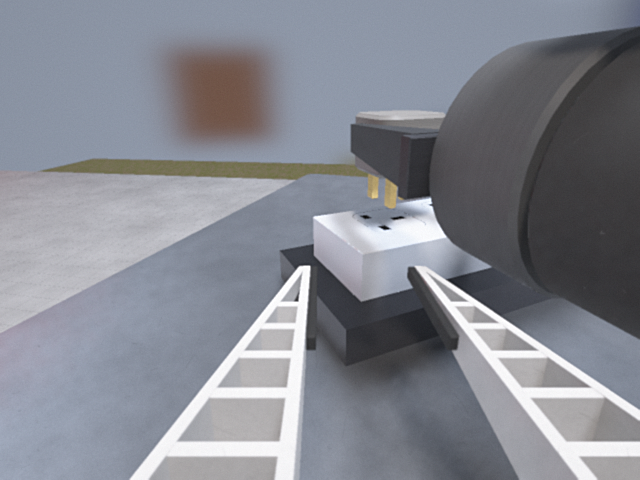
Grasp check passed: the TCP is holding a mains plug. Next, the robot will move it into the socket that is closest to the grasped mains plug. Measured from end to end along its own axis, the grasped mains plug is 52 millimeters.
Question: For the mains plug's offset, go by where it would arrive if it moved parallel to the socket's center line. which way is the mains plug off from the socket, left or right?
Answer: right
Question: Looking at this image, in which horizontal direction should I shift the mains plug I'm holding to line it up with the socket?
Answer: To the left.
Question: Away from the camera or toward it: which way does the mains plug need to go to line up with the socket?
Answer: toward
